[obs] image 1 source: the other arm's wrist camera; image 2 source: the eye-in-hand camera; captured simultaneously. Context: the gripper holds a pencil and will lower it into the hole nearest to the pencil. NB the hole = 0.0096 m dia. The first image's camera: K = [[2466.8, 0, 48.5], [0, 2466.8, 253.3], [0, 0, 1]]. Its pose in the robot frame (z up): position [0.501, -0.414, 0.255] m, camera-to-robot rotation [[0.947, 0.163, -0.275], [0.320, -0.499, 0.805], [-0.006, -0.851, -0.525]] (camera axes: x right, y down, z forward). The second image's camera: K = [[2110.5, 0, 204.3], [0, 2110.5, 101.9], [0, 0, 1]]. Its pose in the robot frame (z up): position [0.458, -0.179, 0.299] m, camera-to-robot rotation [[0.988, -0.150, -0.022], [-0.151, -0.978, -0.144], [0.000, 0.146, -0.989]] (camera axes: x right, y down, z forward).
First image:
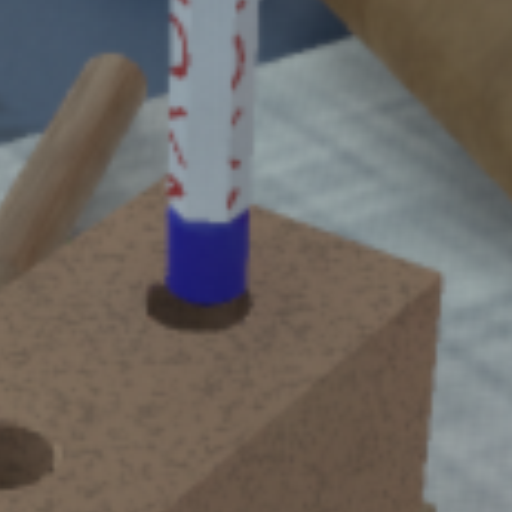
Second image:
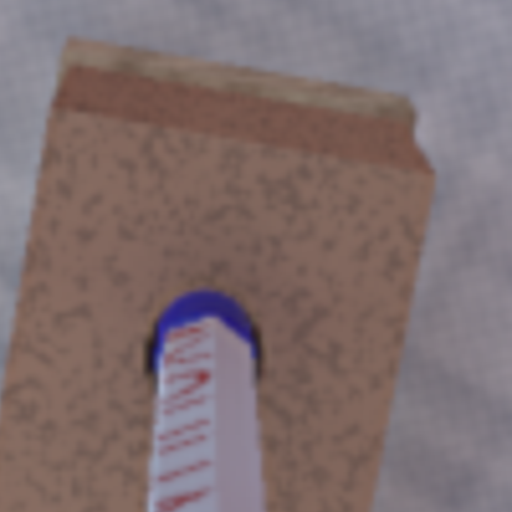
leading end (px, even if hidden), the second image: [204, 332]
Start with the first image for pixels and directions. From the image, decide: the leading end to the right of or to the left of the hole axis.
right
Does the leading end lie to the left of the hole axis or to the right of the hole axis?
right
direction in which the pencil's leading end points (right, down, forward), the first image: [0.01, 0.85, 0.53]
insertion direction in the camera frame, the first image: [0.01, 0.85, 0.53]
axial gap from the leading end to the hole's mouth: 0.1 mm
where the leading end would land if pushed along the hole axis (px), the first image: [206, 291]
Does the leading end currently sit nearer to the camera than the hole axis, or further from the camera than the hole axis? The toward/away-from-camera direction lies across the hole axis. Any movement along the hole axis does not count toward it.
further
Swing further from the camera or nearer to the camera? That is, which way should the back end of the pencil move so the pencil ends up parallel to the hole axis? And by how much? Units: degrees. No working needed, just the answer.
0.0°
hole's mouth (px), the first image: [197, 302]
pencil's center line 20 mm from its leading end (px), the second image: [204, 401]
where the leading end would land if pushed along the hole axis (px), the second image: [204, 331]
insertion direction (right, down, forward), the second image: [0.00, -0.15, 0.99]
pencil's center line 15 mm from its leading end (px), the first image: [210, 151]
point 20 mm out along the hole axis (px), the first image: [202, 115]
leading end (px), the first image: [206, 289]
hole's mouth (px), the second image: [205, 356]
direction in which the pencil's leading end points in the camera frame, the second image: [0.00, -0.15, 0.99]
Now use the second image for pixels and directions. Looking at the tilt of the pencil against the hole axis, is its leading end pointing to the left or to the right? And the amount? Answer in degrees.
0.0°
